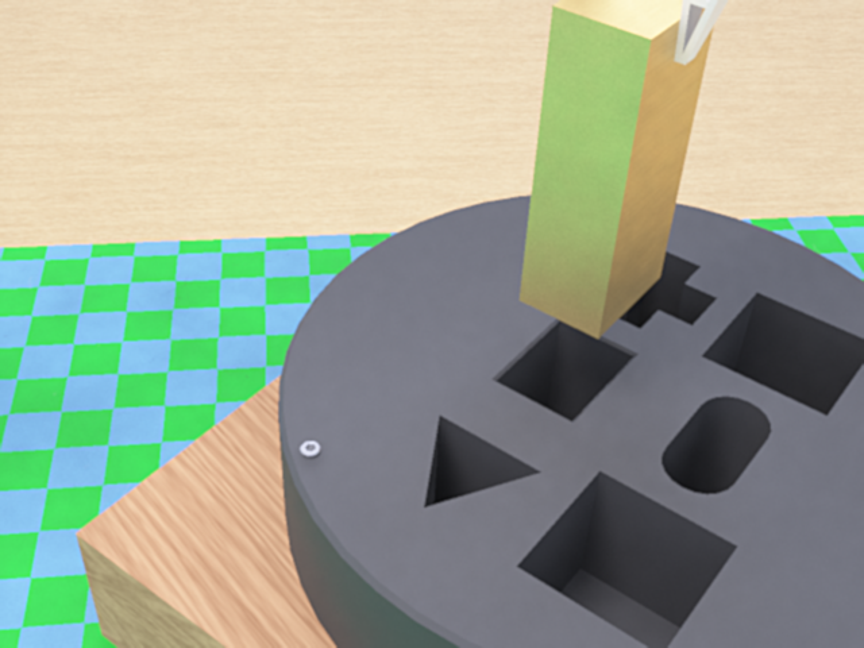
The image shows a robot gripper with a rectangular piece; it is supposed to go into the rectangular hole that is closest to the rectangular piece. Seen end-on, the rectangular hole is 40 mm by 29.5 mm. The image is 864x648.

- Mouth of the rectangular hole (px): (566, 366)
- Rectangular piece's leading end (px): (590, 288)
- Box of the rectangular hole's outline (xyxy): [495, 318, 634, 419]
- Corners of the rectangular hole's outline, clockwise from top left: (495, 379), (560, 318), (634, 354), (572, 419)
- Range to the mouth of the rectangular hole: 37.7 cm
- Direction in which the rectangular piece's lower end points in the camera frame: [-0.04, 0.76, 0.65]
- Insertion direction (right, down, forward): [-0.04, 0.76, 0.65]
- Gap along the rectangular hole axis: 27.7 mm
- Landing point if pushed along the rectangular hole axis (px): (580, 352)

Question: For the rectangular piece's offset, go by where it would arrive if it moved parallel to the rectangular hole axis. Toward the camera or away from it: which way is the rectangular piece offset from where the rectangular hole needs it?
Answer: Away

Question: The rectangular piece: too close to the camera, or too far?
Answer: Too far

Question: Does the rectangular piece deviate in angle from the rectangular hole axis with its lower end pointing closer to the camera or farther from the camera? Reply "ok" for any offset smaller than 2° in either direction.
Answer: ok

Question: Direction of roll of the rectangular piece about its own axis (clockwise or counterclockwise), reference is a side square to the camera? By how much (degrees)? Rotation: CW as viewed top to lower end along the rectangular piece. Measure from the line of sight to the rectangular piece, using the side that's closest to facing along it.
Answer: Clockwise, 25°
